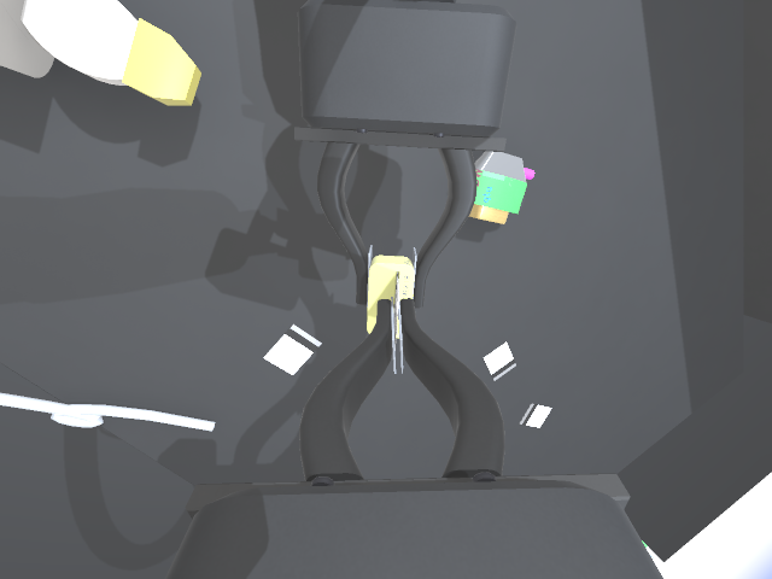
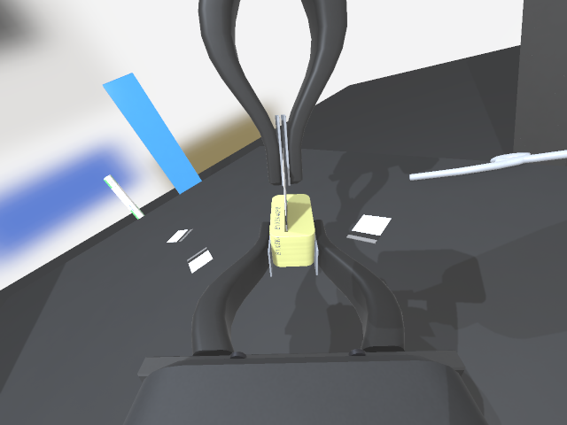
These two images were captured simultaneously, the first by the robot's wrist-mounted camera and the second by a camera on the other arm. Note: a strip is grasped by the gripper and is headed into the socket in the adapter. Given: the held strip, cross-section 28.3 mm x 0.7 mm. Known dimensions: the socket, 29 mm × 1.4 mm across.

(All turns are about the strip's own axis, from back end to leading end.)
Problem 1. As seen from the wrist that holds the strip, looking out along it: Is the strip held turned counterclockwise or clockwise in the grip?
Clockwise

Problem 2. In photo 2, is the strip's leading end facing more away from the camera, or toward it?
Away
